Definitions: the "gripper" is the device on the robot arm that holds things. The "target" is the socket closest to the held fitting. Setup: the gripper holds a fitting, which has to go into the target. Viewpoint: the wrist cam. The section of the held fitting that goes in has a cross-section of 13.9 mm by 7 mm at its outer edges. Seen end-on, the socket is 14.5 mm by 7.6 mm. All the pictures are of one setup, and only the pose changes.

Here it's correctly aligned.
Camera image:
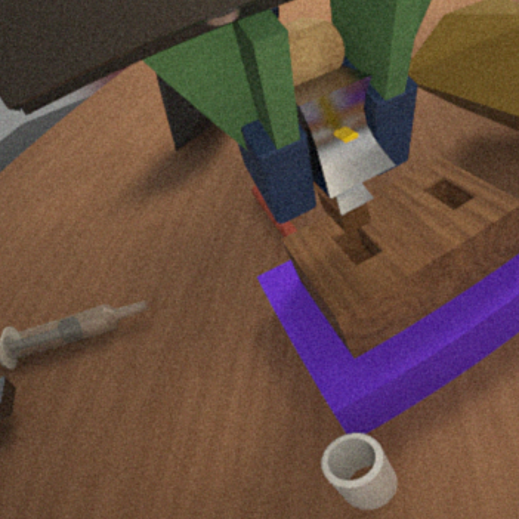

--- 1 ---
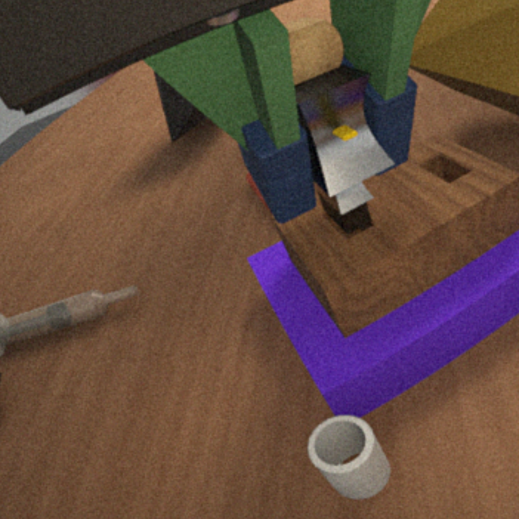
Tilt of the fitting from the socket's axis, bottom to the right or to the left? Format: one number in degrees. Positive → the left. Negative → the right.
0

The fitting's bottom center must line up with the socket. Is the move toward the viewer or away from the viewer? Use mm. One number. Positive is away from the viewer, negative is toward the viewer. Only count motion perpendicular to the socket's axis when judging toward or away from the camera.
0

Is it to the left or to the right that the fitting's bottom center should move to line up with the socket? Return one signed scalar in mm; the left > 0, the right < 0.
0

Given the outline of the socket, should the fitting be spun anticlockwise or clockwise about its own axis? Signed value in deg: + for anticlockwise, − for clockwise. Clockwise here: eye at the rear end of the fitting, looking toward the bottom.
0
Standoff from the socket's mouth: 0 mm

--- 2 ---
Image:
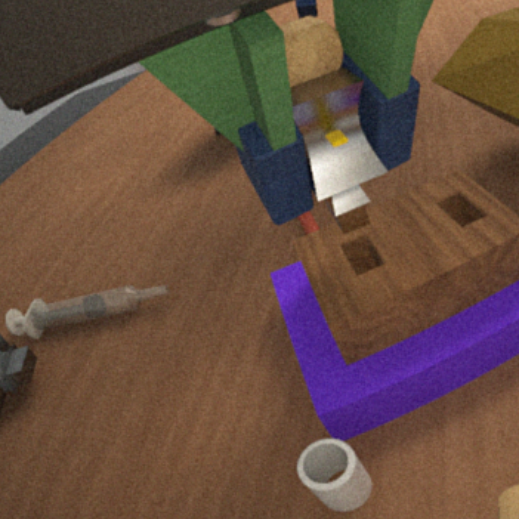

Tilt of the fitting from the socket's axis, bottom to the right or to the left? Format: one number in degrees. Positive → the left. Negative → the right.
0

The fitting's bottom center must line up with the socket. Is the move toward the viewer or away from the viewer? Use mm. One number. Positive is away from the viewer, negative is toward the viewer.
0

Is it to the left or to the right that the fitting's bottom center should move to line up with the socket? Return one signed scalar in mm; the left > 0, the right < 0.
0

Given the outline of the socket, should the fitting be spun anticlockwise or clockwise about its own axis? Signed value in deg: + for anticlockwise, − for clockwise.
0
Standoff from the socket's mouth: 12 mm

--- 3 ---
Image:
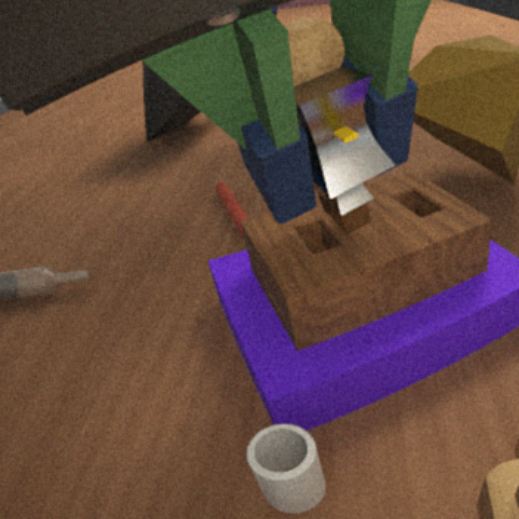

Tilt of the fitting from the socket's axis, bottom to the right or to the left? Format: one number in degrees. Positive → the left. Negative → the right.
-11

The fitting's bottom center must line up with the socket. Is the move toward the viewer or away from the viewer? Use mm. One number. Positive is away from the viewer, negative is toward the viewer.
-1

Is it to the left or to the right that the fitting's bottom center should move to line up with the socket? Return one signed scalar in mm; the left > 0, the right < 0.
8

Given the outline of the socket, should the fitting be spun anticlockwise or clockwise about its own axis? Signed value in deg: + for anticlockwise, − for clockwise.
1
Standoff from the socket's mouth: 4 mm

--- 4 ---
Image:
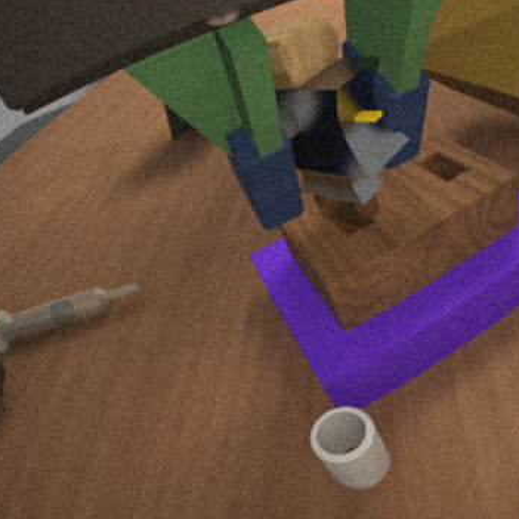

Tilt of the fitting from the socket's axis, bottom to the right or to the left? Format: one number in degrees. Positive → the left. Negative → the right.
-4

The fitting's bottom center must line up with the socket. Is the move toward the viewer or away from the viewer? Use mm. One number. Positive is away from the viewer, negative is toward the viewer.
3

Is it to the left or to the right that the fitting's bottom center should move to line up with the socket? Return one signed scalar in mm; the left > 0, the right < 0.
1

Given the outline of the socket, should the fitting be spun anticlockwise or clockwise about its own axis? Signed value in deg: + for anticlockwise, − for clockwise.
-25
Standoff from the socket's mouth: 2 mm

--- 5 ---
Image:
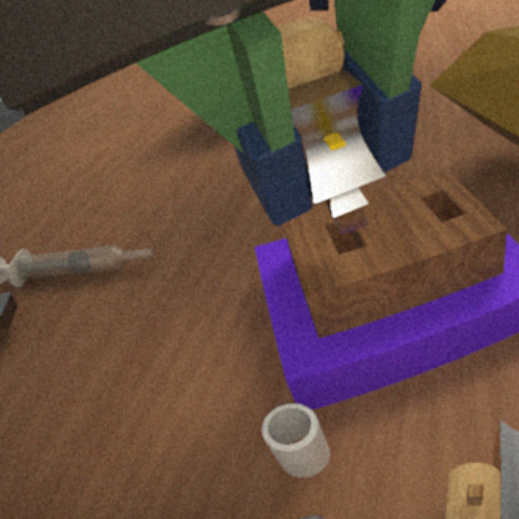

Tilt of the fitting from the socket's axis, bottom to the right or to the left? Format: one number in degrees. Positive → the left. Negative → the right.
-6

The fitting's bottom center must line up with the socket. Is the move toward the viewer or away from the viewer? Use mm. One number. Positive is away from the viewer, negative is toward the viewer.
9

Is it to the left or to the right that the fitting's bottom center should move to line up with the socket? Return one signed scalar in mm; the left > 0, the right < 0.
2

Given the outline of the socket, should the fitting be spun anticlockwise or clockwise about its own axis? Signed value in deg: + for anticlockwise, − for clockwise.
0
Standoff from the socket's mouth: 12 mm
